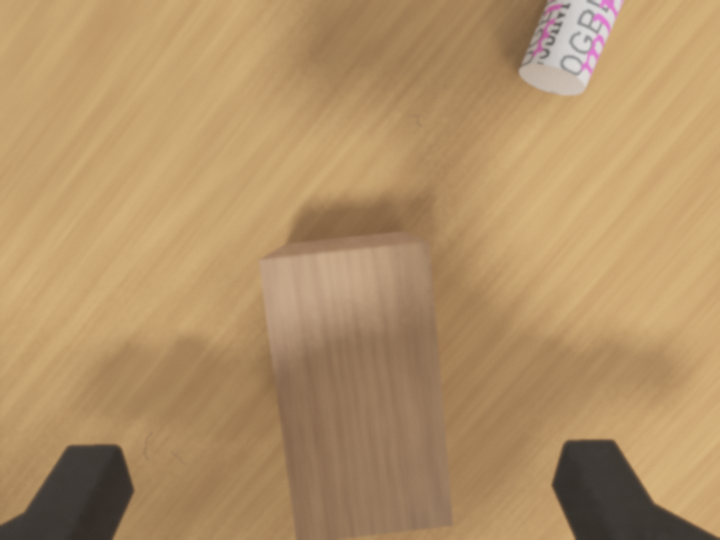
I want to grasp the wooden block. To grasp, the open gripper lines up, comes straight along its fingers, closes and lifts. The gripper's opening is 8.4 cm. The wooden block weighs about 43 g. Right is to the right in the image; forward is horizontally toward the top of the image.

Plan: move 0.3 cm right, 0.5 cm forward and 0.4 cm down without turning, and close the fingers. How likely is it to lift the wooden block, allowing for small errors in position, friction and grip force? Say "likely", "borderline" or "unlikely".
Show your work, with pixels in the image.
Open fingertips: [152, 432] and [562, 428]
Their height above the table: 3.4 cm
Way in: clear.
The fingers overlap it by 0.6 cm from their tips.
Width at the pads: 3.2 cm
Once gripped, the pads press on it about 5° from head-on.
Weight: about 43 g
Center of mass: [357, 366]
The pads can hold that.
Answer: likely
